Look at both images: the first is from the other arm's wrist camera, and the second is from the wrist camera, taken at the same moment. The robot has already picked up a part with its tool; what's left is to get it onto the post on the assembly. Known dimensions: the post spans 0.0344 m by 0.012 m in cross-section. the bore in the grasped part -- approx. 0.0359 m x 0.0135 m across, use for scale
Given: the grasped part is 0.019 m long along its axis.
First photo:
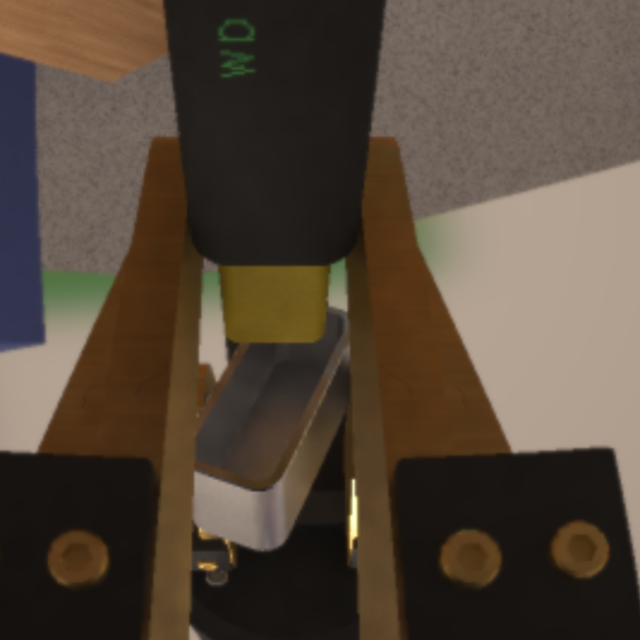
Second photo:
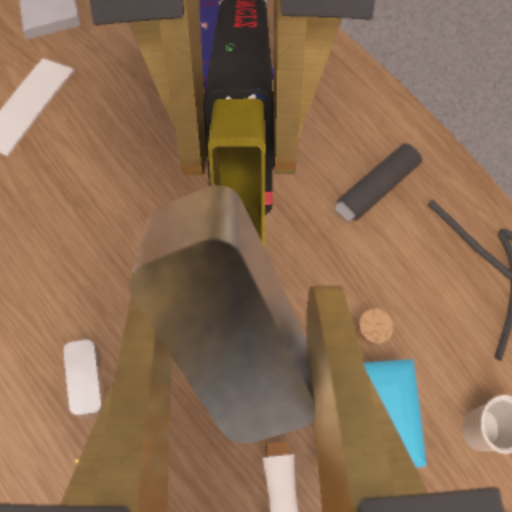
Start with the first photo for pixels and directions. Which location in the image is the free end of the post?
(274, 227)

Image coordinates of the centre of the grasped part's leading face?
(272, 383)

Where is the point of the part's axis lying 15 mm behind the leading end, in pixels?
(275, 437)

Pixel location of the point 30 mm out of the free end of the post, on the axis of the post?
(274, 341)

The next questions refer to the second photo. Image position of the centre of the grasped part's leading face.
(232, 288)

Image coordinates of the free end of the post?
(238, 202)

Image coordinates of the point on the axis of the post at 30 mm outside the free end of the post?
(235, 297)

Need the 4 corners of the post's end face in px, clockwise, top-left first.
(207, 138), (265, 137), (264, 257), (216, 257)

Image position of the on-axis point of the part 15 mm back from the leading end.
(231, 340)

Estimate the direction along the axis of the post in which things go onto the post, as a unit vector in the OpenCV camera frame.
[0.03, -0.80, 0.60]

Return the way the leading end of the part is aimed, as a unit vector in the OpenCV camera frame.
[0.01, -0.65, 0.76]

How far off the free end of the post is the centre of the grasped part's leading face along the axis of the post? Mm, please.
33.4 mm

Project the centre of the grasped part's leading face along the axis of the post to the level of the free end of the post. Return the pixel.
(236, 181)

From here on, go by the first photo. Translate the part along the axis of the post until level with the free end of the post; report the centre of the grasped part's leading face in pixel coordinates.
(272, 263)

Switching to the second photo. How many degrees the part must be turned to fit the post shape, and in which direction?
22° clockwise

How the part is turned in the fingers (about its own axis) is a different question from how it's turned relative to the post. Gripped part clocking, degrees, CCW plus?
+22°

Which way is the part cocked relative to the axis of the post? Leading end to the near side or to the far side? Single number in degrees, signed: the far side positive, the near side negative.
+13

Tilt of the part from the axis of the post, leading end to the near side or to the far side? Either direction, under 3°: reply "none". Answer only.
Far side

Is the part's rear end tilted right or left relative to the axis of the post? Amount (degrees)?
Right, 1°

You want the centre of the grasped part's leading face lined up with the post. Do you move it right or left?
Right

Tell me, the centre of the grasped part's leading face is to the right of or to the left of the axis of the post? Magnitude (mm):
Left, 0.6 mm

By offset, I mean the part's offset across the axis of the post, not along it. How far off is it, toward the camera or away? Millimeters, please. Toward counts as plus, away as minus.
+5.8 mm

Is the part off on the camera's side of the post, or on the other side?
the camera's side

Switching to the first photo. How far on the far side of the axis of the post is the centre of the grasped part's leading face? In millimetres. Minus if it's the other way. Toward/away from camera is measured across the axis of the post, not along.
-5.8

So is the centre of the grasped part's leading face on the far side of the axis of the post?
No
